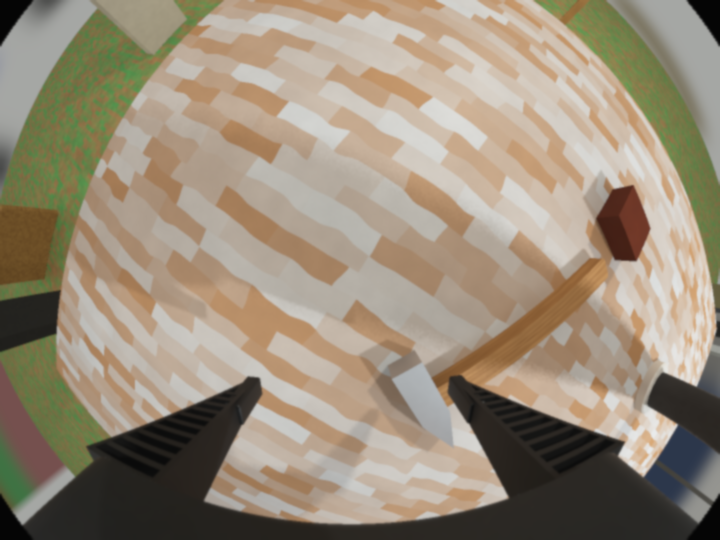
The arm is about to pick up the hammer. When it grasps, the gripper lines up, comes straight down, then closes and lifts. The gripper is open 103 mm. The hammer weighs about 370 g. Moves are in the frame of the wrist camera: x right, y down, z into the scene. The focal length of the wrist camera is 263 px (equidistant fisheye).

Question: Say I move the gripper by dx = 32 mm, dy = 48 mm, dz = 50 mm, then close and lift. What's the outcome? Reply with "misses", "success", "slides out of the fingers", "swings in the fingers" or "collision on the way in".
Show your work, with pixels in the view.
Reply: Open fingertips: (331, 416) and (460, 408)
Their height above the table: 16 mm
Way in: clear.
The fingers overlap it by 8 mm from their tips.
Width at the pads: 24 mm
Once gripped, the pads press on it about 5° from head-on.
Weight: about 370 g
Center of mass: (440, 390), 19 mm horizontally from the middle of where it's gripped
The pads can hold that.
Answer: success
